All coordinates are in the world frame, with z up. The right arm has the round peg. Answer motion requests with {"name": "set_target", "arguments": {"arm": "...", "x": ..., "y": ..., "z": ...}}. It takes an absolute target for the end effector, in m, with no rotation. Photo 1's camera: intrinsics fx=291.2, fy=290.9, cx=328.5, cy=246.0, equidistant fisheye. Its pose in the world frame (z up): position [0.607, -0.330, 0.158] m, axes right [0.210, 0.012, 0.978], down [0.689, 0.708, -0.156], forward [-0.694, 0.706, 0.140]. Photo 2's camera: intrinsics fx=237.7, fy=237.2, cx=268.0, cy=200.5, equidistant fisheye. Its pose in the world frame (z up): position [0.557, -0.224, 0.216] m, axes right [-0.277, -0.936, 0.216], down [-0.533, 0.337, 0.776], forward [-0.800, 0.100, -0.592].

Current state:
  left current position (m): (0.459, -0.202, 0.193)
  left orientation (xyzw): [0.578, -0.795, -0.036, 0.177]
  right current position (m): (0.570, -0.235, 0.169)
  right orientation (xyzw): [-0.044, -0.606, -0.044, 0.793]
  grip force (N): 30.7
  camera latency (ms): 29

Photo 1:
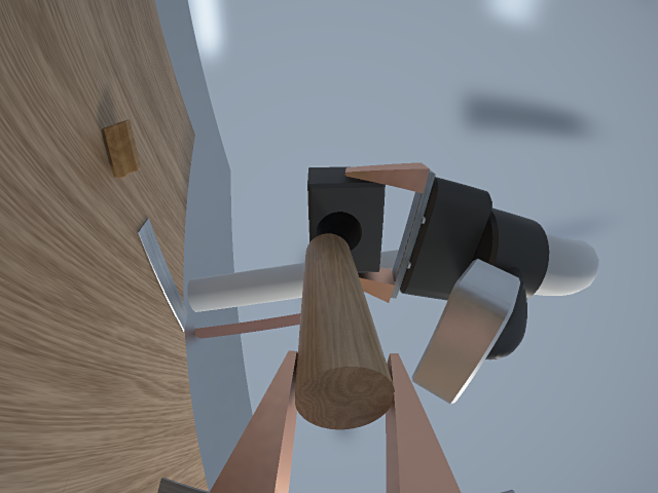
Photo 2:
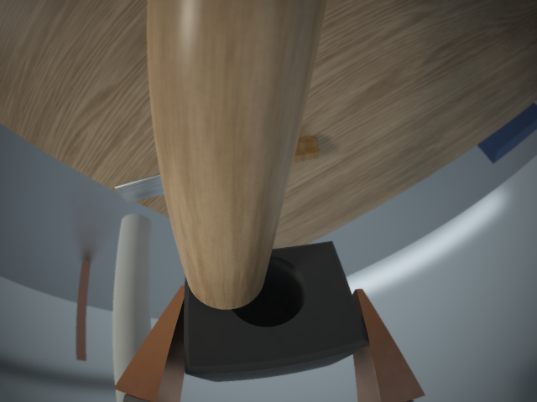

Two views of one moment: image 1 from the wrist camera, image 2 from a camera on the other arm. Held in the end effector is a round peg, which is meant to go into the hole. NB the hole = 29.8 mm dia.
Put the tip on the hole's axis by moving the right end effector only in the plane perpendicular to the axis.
{"name": "set_target", "arguments": {"arm": "right", "x": 0.567, "y": -0.248, "z": 0.177}}
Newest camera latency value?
29 ms
